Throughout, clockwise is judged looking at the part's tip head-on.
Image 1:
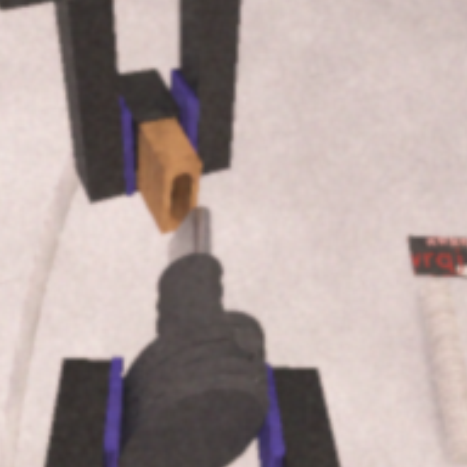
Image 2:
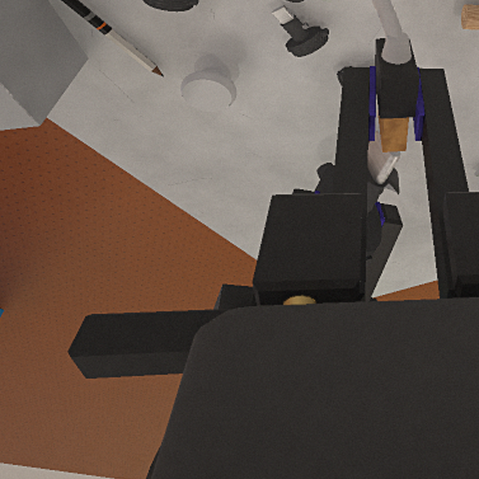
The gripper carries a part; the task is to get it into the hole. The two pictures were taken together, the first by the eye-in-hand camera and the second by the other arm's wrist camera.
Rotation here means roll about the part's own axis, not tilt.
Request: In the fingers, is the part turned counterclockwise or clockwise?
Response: counterclockwise
